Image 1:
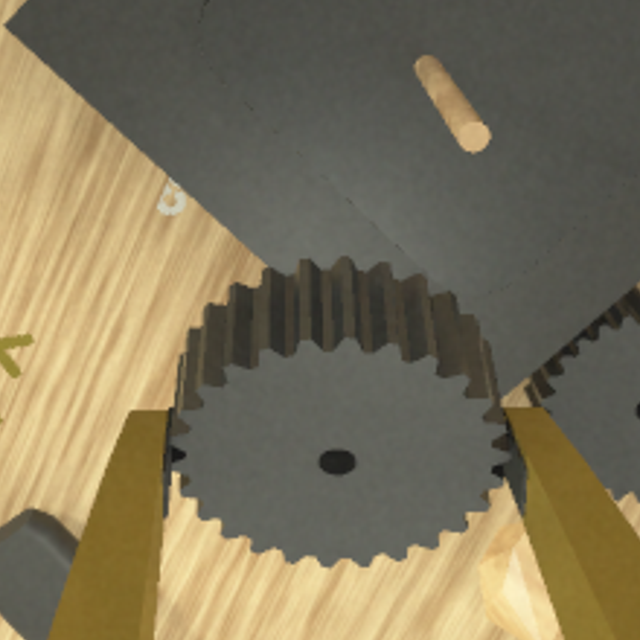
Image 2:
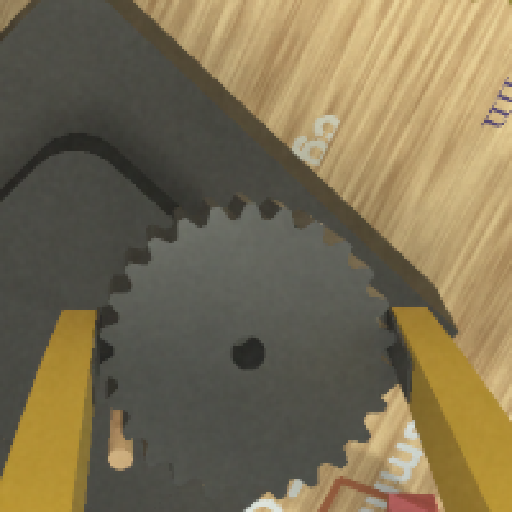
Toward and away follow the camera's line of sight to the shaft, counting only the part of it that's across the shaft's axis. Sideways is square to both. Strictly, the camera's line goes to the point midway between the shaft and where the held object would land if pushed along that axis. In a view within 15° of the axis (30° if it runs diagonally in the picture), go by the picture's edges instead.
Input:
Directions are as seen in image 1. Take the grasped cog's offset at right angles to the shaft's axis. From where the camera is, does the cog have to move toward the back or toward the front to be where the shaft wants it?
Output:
front
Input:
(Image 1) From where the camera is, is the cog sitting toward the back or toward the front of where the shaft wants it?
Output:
back
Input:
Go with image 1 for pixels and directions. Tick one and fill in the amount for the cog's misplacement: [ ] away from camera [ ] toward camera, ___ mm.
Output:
Away from camera, 27.1 mm
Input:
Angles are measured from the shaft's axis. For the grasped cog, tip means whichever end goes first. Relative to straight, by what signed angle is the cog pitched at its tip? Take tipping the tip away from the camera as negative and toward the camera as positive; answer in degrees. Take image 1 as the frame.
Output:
+16°
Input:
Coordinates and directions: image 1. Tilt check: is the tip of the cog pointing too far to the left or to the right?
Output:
right
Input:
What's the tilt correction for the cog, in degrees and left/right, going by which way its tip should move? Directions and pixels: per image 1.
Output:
8° left
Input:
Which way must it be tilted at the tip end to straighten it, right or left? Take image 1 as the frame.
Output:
left
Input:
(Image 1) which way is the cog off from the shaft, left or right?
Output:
left
